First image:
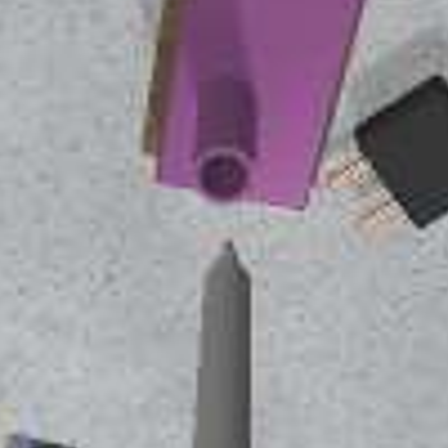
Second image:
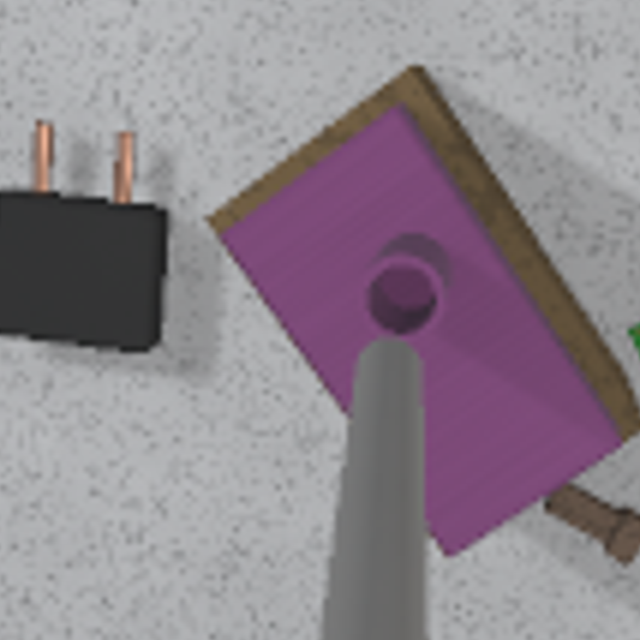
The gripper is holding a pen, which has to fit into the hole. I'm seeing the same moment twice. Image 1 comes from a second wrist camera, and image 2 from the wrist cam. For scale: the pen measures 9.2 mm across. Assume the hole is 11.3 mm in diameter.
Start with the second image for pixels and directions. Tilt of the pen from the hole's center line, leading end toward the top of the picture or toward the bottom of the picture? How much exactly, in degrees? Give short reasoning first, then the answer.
Leading end at (390, 343)
50 mm back along its center line: (385, 432)
If it were straight, that would be at (364, 410)
The difference has a component of 22.0 px toward the bottom of the picture
At about 8.25 px/mm, that's 22.0 / 8.25 = 2.7 mm
Its tail end leans asin(2.7 / 50) = 3° that way, so its leading end points toward the top of the picture
So: Up, 3°
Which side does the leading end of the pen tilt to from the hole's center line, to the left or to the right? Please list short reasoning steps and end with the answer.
Leading end at (390, 343)
50 mm back along its center line: (385, 432)
If it were straight, that would be at (364, 410)
The difference has a component of 21.3 px to the right
At about 8.33 px/mm, that's 21.3 / 8.33 = 2.6 mm
Its tail end leans asin(2.6 / 50) = 3° that way, so its leading end points to the left
So: Left
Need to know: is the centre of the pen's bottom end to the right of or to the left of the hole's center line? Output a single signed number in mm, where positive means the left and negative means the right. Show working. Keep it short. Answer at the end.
Leading end at (390, 343), hole at (401, 299)
Gap along the axis ≈ 30.0 mm
Pushed straight in, it lands at (402, 314)
Its miss has a component of 0.6 px to the right
Scale that way ≈ 6.05 px/mm
Offset = 0.6 / 6.05 = 0.1 mm
So: -0.1
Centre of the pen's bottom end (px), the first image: (228, 240)
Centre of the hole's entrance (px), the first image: (224, 176)
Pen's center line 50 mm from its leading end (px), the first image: (224, 375)
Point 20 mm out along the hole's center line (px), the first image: (221, 222)
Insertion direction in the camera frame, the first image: [-0.01, -0.65, 0.76]
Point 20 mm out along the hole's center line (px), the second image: (394, 317)
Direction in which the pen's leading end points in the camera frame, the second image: [0.01, -0.38, 0.92]
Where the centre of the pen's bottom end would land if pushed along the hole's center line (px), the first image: (231, 169)
